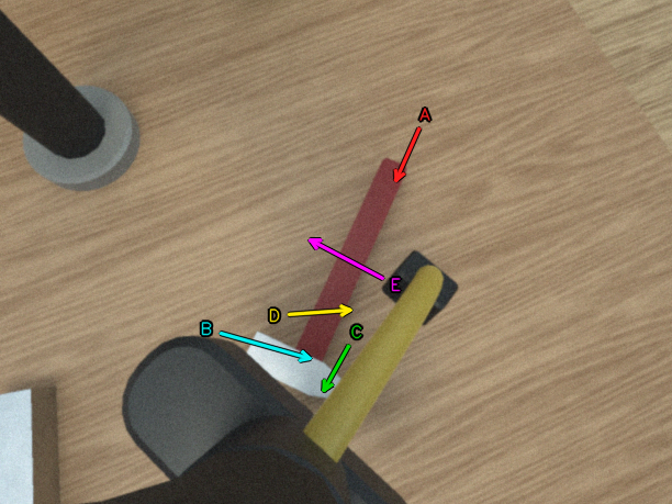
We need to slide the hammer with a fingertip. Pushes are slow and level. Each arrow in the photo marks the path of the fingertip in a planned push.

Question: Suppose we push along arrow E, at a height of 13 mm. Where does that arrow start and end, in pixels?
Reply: From [382, 278] to [310, 240]

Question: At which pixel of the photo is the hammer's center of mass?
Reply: [304, 356]

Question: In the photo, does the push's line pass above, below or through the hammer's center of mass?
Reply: Above it

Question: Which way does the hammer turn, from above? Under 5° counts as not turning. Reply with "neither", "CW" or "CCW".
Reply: CCW
